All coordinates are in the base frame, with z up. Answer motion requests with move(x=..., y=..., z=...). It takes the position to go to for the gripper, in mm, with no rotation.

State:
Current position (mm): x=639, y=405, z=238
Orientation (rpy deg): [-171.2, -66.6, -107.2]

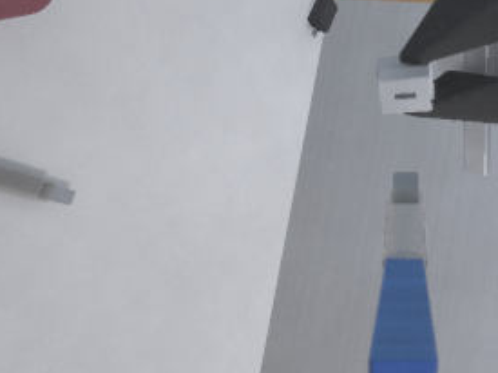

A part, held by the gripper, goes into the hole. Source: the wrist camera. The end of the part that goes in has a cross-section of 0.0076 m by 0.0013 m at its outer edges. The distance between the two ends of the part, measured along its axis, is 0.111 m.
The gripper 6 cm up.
move(x=639, y=405, z=298)
